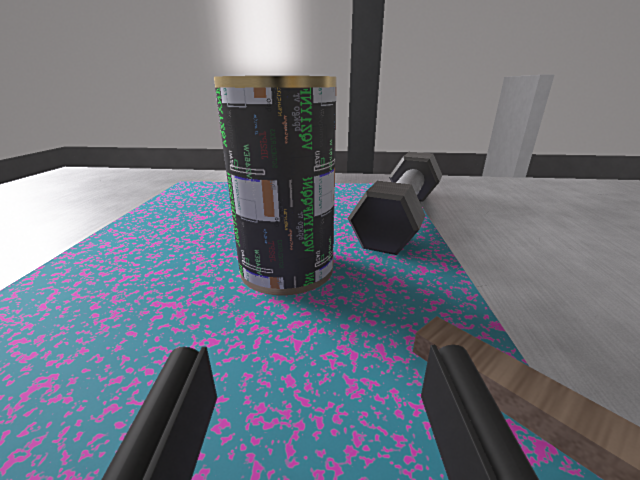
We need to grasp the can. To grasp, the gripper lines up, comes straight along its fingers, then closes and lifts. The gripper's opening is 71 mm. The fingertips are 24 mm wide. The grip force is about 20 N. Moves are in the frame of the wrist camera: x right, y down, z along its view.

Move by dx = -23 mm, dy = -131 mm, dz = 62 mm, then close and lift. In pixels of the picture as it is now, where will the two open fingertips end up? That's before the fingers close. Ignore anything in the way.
(208, 75) and (343, 75)

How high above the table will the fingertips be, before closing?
123 mm

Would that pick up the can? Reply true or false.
true

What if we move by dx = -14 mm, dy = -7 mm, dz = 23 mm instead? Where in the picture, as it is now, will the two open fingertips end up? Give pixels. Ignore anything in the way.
(196, 332) and (371, 331)
